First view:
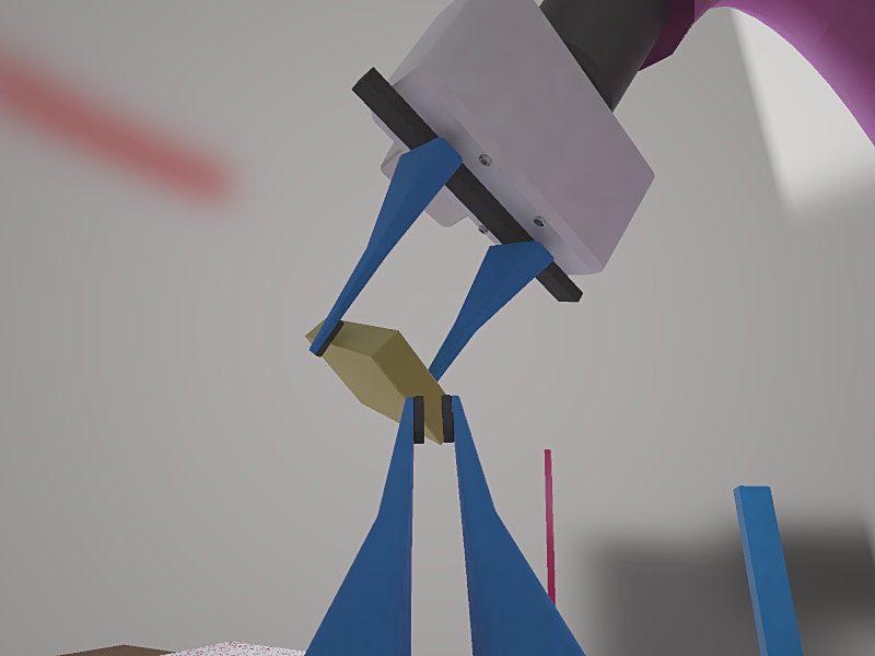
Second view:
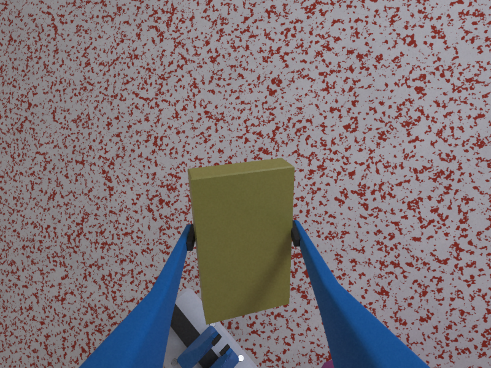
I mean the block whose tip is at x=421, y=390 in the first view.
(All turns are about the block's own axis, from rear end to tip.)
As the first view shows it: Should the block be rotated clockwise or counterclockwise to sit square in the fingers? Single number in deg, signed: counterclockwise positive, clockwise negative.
15

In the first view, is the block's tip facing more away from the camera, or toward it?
toward
